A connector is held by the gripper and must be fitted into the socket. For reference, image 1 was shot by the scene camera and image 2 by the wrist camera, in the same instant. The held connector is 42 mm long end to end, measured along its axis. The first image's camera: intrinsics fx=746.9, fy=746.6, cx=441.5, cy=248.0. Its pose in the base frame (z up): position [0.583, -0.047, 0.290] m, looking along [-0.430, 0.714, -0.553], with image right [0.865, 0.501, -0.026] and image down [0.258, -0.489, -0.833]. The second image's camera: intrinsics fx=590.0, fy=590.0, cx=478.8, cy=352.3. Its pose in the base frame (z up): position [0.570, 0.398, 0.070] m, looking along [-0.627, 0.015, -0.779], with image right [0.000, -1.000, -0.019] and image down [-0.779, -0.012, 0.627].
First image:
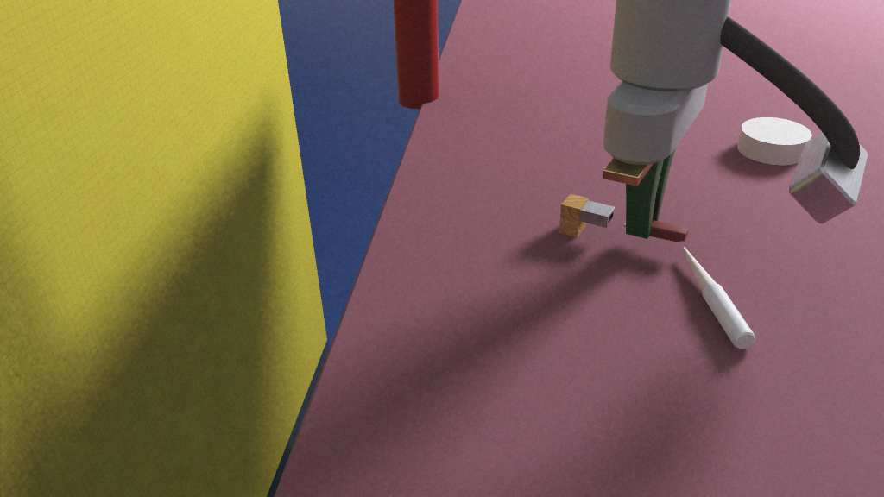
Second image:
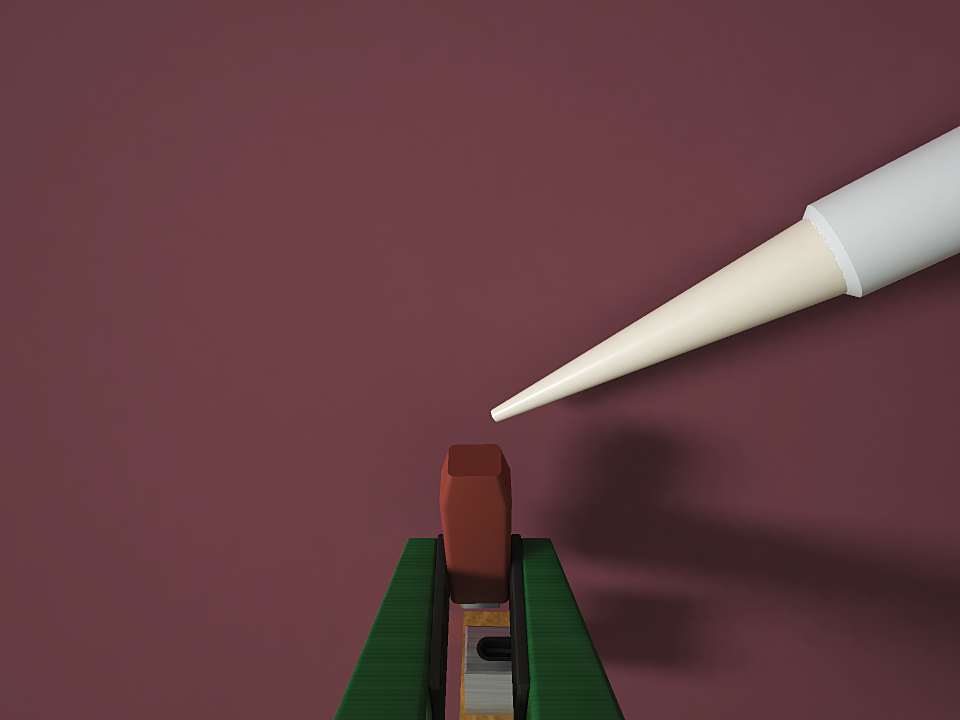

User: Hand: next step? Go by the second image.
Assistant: Swing the connector's rear end 2° further from the camera, pivoting on its tip. Move the connector 0.0046 m to the right and 0.0040 m nearer to the camera. Then guide it straight in.
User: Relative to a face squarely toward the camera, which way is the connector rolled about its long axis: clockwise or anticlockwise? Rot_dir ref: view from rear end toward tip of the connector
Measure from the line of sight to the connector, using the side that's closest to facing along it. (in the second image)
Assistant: Clockwise
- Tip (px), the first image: (625, 222)
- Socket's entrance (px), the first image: (610, 217)
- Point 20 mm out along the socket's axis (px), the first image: (638, 224)
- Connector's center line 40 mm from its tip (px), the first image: (683, 234)
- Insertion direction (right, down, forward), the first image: [-0.86, -0.26, 0.43]
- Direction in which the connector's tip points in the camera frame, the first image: [-0.87, -0.22, 0.43]
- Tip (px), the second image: (481, 602)
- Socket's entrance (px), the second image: (503, 648)
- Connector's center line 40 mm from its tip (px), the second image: (474, 468)
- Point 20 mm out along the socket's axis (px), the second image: (506, 594)
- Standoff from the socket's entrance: 0.0095 m
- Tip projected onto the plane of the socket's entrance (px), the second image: (480, 627)
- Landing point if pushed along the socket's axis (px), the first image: (612, 219)
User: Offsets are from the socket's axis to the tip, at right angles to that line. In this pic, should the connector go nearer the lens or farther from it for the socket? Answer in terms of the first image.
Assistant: Nearer
